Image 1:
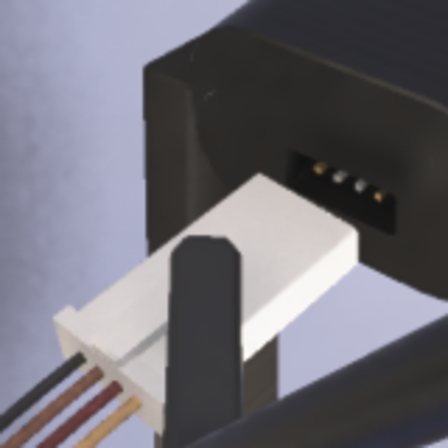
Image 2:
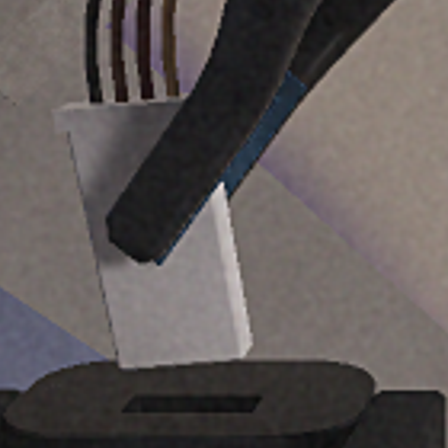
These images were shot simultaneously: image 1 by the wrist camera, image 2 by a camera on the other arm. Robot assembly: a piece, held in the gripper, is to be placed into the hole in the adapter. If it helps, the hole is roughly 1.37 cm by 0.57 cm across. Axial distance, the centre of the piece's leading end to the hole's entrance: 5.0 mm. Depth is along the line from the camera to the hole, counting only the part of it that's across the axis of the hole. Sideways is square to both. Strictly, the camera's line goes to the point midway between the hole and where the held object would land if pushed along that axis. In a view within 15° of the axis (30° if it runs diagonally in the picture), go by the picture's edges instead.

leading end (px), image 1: (308, 216)
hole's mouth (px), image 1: (339, 191)
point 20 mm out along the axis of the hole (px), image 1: (214, 310)
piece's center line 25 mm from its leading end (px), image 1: (122, 367)
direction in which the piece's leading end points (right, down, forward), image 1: [0.71, -0.52, 0.48]
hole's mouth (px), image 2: (192, 403)
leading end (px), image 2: (186, 358)
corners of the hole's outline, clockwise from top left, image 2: (134, 394), (263, 395), (252, 413), (119, 413)
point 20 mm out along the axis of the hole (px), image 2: (175, 216)
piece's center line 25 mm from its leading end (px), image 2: (138, 116)
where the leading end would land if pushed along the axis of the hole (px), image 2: (191, 403)
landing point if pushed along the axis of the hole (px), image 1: (337, 188)
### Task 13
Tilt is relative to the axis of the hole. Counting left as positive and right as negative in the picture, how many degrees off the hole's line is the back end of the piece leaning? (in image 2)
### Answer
6°
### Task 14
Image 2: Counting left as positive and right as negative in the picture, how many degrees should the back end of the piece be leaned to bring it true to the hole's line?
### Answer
-6°
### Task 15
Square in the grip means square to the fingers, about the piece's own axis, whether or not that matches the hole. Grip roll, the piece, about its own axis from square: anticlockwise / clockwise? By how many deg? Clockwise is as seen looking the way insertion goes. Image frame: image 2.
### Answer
anticlockwise, 10°
